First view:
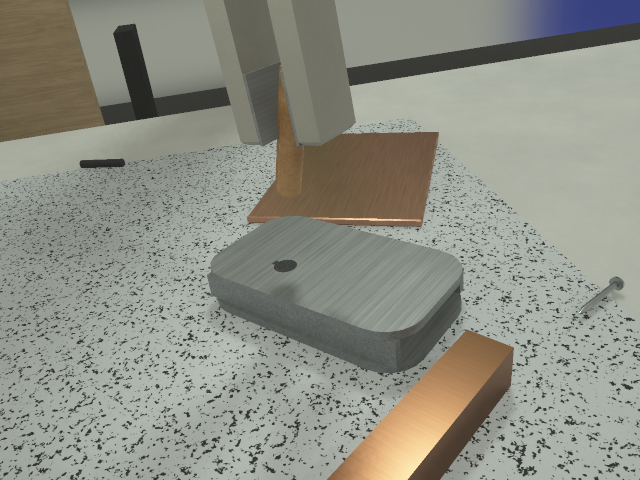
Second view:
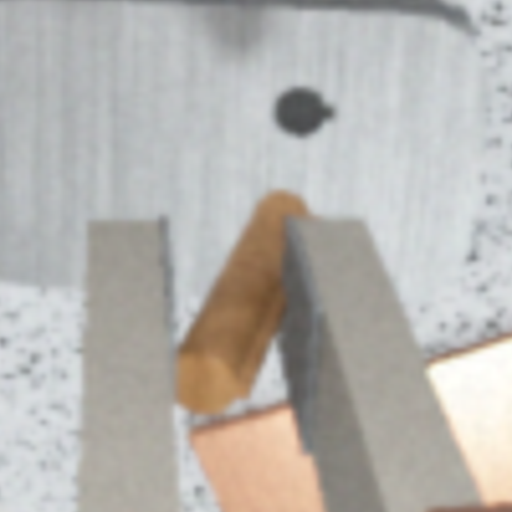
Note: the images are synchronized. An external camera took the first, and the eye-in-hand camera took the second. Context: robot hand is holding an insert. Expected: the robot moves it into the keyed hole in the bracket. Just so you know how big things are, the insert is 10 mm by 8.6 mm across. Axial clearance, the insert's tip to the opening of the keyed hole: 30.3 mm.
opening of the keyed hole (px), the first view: (285, 265)
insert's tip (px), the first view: (289, 191)
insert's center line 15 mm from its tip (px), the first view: (291, 155)
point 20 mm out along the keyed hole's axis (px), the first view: (278, 220)
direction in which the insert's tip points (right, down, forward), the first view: [-0.08, 0.80, 0.59]
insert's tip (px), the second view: (283, 215)
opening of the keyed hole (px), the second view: (300, 112)
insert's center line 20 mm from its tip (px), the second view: (252, 279)
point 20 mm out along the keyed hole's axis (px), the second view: (304, 158)
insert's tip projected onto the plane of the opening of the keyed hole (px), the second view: (280, 137)
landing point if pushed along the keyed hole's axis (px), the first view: (299, 261)
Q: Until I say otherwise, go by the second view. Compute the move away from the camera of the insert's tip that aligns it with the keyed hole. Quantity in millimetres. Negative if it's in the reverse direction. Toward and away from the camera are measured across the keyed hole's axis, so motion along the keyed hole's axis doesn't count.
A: -4
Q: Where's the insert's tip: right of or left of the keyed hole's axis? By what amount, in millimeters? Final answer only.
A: 4 mm left
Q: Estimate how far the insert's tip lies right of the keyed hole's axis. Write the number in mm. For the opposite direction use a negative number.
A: -4
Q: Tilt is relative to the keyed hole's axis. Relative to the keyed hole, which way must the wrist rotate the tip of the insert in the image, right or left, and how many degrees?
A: Left, 13 degrees
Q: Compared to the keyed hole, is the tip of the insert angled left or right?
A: Right.
